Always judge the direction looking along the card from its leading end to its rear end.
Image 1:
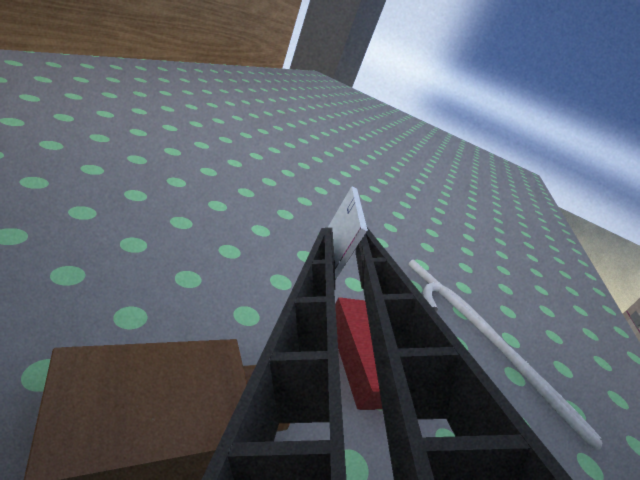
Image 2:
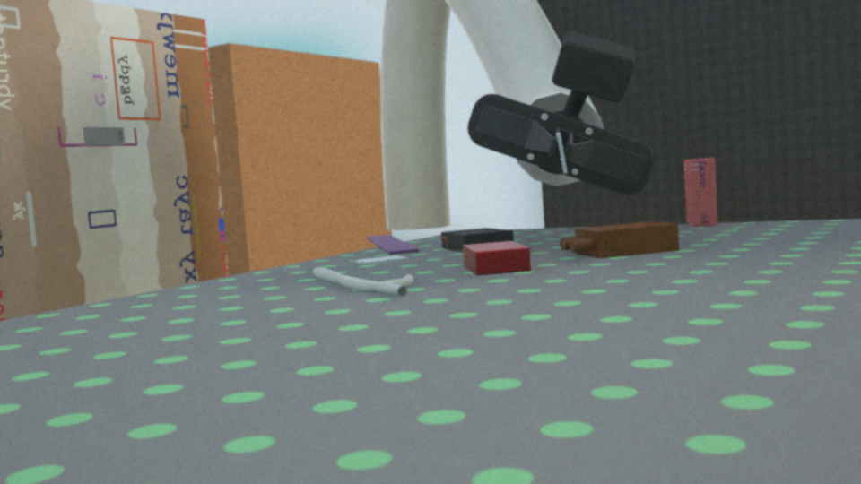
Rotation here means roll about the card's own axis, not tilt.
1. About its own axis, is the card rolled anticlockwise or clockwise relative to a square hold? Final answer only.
anticlockwise
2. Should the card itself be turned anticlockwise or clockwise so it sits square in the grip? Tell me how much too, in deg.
clockwise, 29 deg
